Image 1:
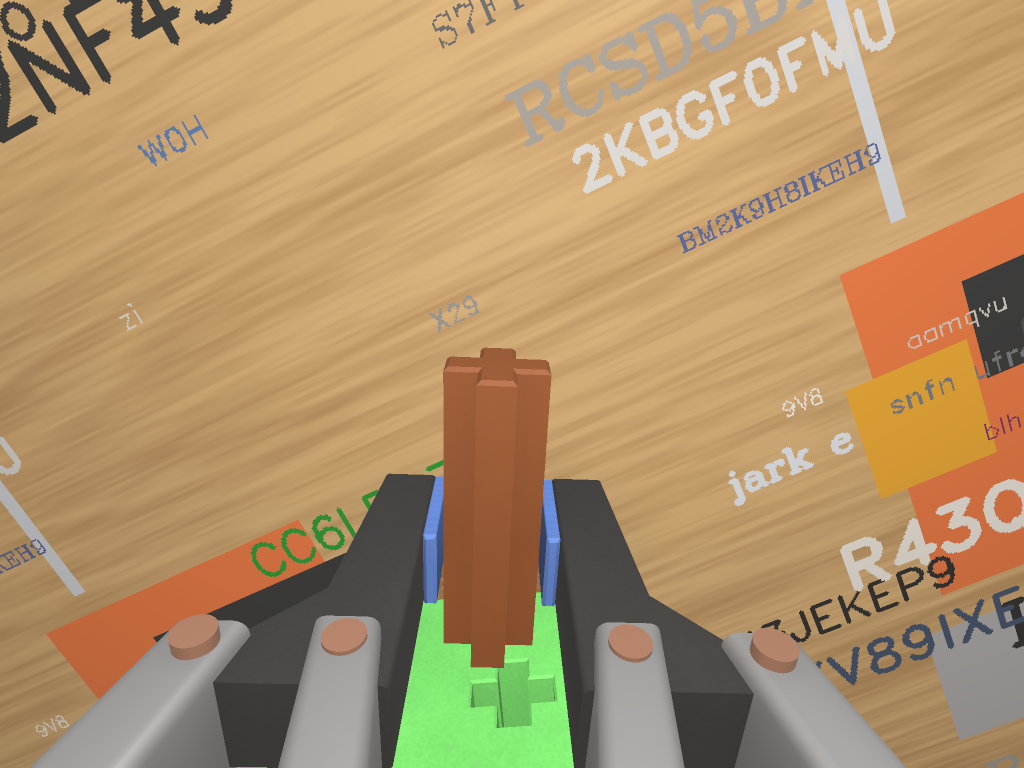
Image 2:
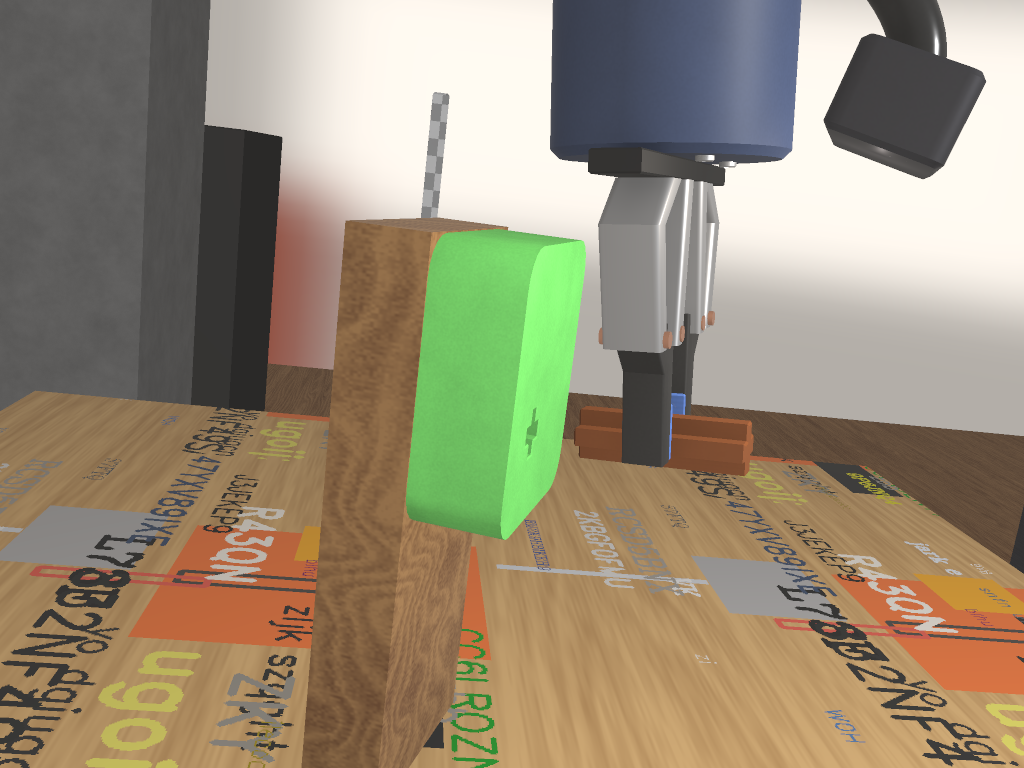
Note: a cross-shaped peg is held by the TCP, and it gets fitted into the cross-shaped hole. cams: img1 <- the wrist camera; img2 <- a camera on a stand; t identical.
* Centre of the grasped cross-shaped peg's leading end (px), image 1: (488, 634)
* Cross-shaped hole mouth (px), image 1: (512, 690)
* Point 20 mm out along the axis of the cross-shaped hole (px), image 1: (503, 598)
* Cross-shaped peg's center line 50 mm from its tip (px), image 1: (497, 369)
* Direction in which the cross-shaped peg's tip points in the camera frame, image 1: [-0.04, 0.93, 0.36]
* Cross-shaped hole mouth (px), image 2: (532, 433)
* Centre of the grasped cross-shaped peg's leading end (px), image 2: (581, 431)
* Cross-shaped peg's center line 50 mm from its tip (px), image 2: (745, 448)
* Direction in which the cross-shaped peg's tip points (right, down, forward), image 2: [-0.92, -0.08, 0.37]
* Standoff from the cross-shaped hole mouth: 1.46 cm
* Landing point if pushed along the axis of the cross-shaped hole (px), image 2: (536, 423)
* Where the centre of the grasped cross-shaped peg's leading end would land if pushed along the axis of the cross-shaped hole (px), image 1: (495, 702)
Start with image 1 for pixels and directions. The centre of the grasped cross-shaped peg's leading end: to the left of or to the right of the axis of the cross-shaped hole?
Left
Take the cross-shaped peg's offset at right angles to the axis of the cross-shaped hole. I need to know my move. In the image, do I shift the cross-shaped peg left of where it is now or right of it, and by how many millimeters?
Right of it, 3.4 mm
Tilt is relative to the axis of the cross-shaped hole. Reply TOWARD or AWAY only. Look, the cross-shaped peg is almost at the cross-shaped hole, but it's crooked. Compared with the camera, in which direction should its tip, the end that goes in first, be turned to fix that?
TOWARD
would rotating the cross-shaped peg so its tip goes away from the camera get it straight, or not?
no
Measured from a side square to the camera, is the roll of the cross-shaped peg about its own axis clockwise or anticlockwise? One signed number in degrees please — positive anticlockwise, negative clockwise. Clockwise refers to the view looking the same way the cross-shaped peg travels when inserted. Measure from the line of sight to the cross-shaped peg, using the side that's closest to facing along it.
0
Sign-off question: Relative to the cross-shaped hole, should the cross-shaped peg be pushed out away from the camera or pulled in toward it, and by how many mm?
Out away from the camera, 2.2 mm
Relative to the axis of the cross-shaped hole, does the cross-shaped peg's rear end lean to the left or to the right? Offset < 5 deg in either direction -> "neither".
Right
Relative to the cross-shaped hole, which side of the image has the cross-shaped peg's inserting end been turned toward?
Left
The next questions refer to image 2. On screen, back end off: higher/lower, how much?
Higher, 4°
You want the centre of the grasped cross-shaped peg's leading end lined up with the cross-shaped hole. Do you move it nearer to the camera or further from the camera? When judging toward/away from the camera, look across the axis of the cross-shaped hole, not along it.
Nearer
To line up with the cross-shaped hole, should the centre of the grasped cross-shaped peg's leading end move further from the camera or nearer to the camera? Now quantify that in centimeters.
Nearer, 0.24 cm
